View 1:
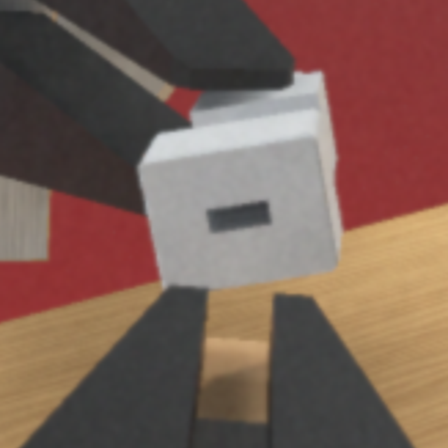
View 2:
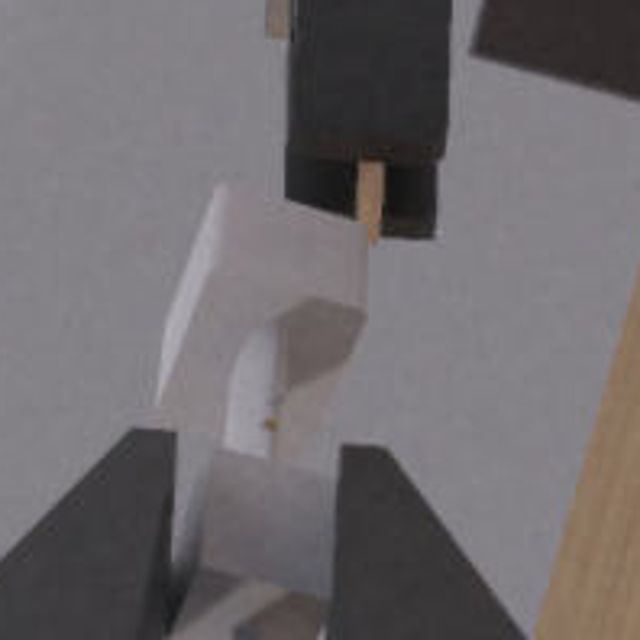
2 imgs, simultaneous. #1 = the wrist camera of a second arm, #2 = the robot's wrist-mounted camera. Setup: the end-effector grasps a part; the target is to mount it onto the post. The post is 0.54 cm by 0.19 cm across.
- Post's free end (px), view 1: (236, 350)
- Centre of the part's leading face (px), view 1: (239, 217)
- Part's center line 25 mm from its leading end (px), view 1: (257, 159)
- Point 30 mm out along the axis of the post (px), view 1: (243, 259)
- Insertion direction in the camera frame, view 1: [0.02, 0.37, -0.93]
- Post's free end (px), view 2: (369, 218)
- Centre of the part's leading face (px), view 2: (264, 279)
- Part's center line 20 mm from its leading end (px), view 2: (253, 432)
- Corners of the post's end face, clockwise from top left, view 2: (361, 190), (383, 192), (377, 245), (356, 243)
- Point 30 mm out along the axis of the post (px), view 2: (367, 419)
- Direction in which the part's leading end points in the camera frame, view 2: [0.03, -0.70, 0.71]
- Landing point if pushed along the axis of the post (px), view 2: (270, 203)
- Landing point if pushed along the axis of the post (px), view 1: (236, 251)

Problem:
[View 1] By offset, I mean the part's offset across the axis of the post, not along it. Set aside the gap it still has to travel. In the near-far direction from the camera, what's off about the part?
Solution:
It's too near the camera.

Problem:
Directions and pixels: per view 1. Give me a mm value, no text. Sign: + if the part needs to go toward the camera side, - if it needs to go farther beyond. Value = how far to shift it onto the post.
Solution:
-8.9

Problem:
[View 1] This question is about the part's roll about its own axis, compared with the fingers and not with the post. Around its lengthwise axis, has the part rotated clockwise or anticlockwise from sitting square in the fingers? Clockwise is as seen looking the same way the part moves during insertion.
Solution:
Clockwise

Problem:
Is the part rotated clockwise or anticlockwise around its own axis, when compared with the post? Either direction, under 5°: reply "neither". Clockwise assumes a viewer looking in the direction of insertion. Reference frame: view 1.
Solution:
Clockwise

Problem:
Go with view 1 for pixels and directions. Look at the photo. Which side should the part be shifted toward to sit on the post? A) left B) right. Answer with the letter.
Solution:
B

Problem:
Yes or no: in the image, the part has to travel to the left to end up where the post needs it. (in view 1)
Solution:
No

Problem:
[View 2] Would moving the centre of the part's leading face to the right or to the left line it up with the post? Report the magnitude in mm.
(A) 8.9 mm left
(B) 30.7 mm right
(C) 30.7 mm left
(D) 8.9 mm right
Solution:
D
